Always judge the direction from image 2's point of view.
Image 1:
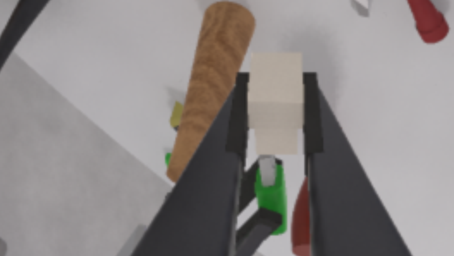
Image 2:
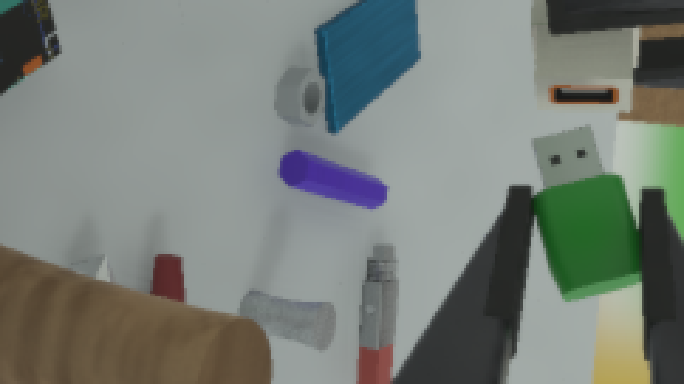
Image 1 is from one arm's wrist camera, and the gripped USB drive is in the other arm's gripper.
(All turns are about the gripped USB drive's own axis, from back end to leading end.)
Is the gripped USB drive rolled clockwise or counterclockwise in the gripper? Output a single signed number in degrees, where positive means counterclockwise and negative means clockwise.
-1

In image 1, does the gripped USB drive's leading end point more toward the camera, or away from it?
Toward
